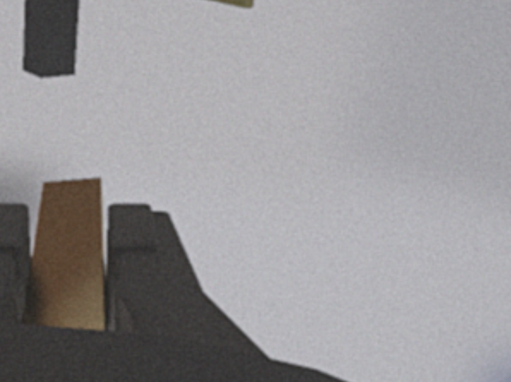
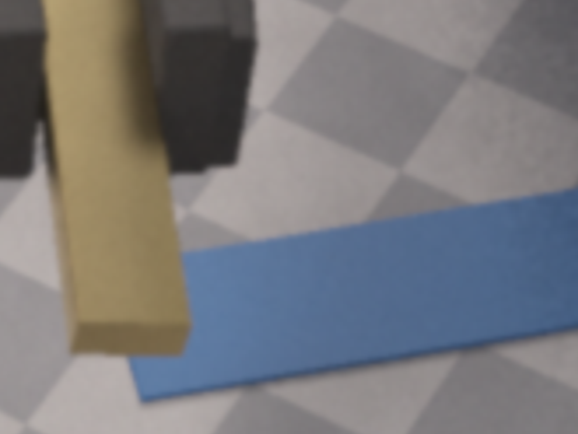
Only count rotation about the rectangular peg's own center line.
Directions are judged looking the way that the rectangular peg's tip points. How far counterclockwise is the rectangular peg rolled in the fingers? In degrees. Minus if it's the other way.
+5.1

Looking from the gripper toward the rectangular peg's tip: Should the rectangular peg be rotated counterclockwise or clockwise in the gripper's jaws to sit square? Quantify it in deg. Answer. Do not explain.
clockwise, 5.1 degrees
